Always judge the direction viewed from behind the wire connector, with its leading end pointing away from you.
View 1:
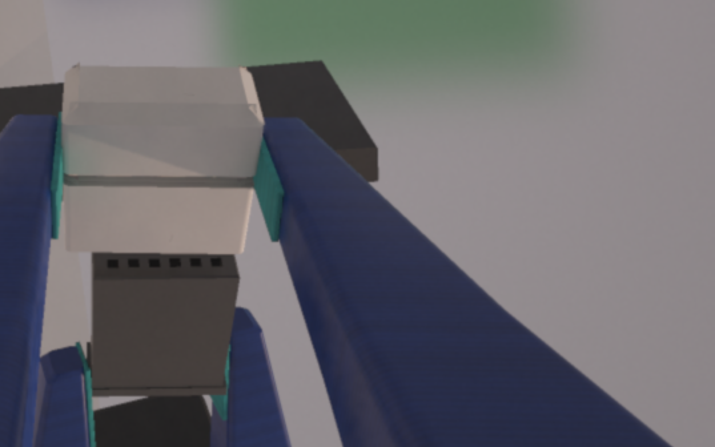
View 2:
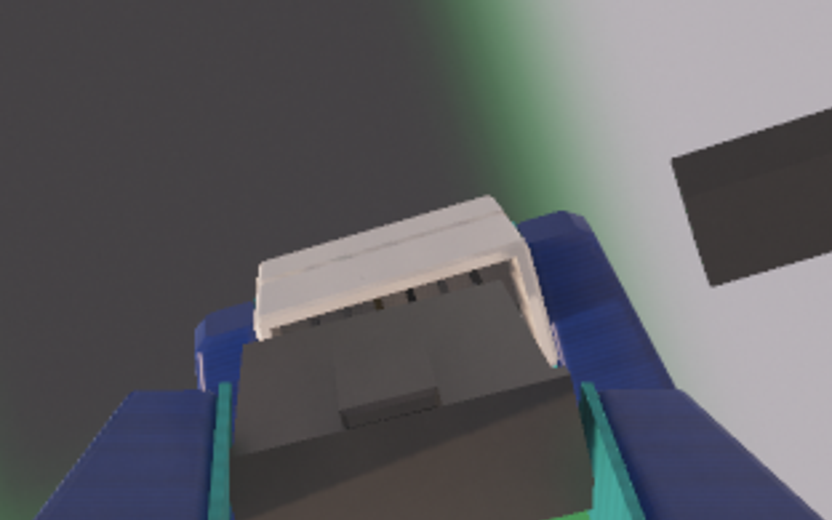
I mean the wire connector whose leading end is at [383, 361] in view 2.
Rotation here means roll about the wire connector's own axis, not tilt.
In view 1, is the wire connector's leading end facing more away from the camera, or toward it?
toward
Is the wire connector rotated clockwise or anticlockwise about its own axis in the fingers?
anticlockwise
